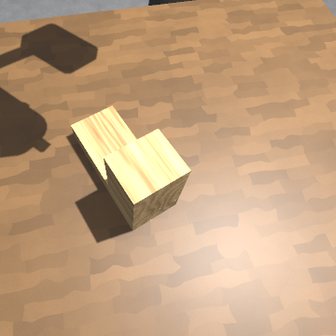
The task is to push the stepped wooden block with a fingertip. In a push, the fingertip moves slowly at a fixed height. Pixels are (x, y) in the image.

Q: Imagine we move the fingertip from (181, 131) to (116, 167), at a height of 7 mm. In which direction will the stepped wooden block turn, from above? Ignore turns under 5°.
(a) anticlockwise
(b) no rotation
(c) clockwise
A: a
